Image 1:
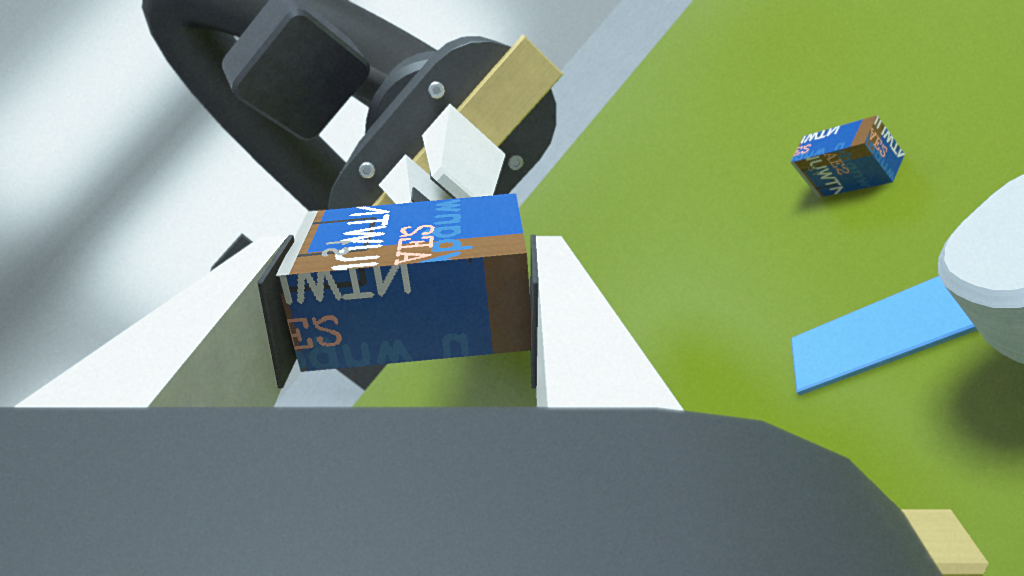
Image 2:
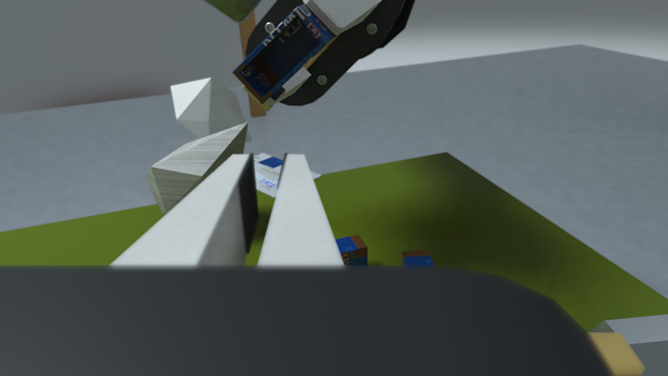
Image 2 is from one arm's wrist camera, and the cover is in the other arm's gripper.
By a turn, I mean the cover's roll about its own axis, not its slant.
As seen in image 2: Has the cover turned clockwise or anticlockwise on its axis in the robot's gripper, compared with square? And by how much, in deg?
4° clockwise
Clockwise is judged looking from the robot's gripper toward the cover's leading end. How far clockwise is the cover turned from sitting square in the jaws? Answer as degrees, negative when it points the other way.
-4
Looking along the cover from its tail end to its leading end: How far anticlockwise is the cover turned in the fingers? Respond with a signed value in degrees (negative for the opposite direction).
4
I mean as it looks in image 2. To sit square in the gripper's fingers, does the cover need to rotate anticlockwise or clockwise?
Anticlockwise
